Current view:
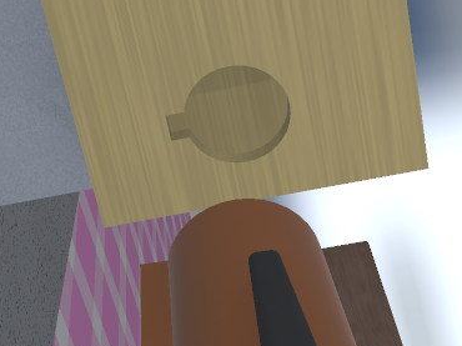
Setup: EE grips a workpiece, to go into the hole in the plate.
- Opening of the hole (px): [236, 115]
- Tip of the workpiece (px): [244, 267]
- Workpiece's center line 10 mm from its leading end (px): [252, 303]
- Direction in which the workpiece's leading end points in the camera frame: [0.00, -0.35, 0.94]
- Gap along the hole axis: 7.31 cm
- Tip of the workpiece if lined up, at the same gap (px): [267, 292]
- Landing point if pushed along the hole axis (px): [221, 96]
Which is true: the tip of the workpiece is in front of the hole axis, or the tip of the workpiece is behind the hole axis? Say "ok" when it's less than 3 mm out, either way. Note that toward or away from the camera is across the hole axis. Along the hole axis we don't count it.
In front
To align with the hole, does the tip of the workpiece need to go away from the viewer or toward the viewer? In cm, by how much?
0.55 cm away
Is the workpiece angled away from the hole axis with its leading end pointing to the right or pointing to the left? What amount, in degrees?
2° left
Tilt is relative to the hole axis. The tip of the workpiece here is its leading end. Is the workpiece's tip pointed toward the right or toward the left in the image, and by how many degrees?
Toward the left, 2°
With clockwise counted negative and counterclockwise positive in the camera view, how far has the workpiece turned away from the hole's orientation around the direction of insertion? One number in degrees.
-4°
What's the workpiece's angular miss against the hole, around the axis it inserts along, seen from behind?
4 degrees clockwise
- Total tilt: 2°
